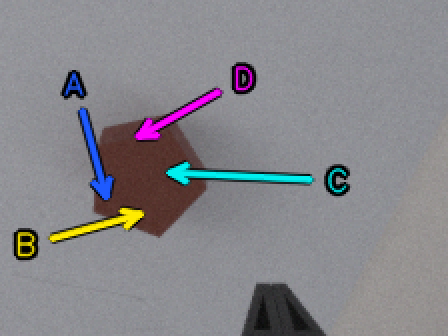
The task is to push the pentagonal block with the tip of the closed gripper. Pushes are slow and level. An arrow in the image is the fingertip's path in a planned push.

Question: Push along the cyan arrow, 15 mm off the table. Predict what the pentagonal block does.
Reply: It slides along with almost no turn.
